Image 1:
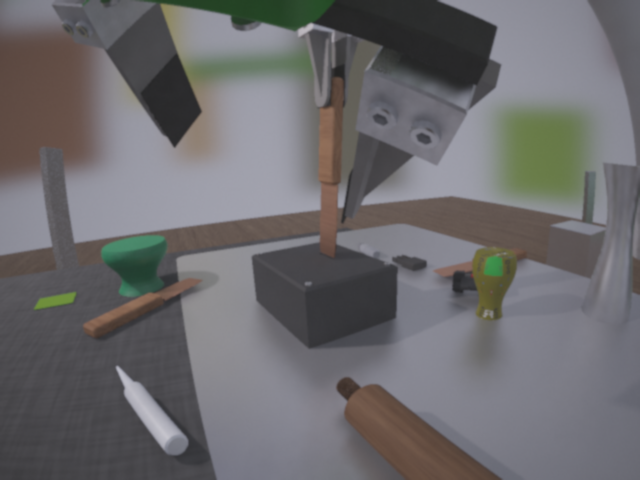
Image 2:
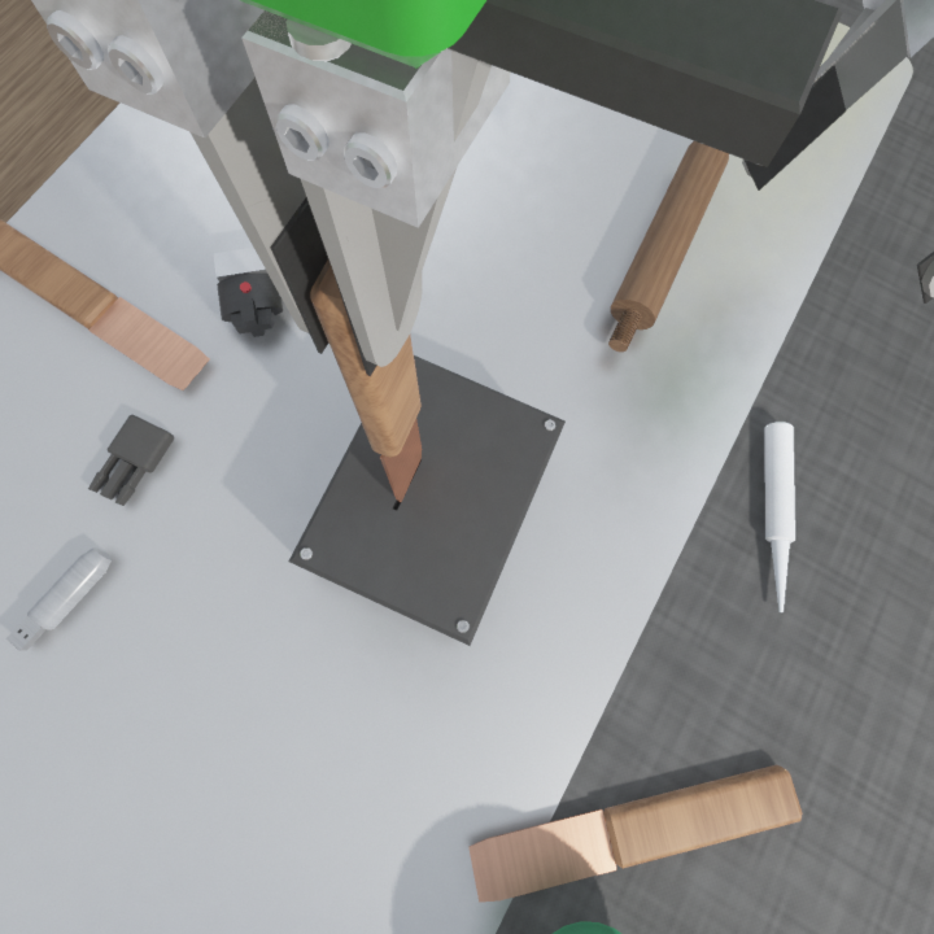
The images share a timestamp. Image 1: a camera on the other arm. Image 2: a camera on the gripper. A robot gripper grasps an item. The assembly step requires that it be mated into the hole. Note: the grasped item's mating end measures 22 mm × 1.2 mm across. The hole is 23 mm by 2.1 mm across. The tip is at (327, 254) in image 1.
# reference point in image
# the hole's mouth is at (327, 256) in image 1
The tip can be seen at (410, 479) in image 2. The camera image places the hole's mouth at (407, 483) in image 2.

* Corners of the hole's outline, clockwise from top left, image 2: (417, 457), (422, 459), (397, 510), (392, 508)
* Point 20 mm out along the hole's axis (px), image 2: (404, 471)
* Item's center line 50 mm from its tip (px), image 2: (398, 433)
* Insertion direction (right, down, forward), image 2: [-0.05, 0.26, 0.97]
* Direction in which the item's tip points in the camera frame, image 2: [-0.01, 0.31, 0.95]
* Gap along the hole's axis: 1.9 mm
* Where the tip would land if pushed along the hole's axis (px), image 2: (411, 480)
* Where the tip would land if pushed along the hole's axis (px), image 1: (327, 257)

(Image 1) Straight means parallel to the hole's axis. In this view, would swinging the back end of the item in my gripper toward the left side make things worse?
No

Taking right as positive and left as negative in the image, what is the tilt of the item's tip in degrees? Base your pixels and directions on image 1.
-4°

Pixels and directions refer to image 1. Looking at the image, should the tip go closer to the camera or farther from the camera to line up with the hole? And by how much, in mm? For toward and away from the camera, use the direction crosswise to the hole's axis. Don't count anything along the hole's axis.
Farther, 1.9 mm

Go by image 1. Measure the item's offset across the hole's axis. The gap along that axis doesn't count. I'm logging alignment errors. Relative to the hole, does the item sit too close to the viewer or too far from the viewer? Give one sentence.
It sits too close to the viewer.

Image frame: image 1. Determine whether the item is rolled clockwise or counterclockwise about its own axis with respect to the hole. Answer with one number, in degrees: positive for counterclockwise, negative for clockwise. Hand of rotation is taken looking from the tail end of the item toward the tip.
2

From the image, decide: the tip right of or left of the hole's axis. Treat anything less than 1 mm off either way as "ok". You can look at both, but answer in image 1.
ok

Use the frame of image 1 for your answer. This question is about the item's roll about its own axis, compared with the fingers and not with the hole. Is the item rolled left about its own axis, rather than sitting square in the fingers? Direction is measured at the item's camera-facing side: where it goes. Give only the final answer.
No

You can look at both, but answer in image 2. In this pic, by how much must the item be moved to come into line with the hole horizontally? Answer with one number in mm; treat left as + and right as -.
+1.4 mm

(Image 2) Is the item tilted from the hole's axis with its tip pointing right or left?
Right
